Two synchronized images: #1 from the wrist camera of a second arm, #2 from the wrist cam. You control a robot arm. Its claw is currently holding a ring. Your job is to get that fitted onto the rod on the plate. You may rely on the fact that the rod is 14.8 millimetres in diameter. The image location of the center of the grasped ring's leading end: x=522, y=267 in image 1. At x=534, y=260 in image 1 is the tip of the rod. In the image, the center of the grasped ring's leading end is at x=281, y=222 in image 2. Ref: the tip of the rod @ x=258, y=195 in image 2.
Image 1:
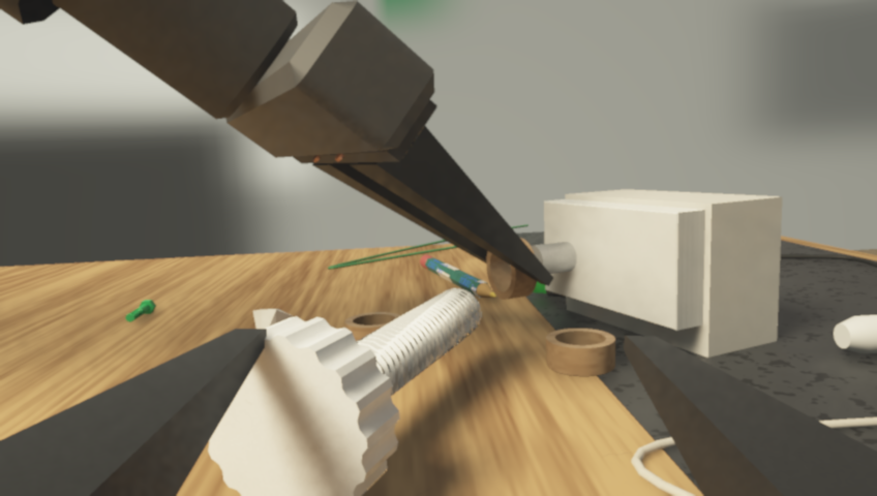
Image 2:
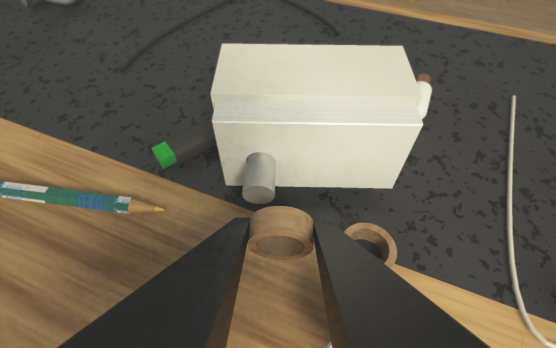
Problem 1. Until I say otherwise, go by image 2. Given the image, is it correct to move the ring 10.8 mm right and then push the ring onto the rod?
No. That move goes the wrong way. Shift the ring 10.8 mm left. Then push it straight on.
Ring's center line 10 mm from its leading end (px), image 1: x=503, y=269
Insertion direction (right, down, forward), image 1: [0.90, -0.10, 0.41]
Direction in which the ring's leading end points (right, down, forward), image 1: [0.92, -0.10, 0.38]
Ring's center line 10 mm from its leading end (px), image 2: x=280, y=243
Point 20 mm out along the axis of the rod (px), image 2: x=255, y=235
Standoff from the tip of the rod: 13.7 mm
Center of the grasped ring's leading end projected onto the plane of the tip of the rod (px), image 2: x=282, y=195
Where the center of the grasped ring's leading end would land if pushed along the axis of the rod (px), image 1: x=547, y=263
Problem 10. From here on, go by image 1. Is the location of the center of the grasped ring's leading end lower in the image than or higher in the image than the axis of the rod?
Lower
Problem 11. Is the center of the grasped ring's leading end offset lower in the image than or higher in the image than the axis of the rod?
Lower
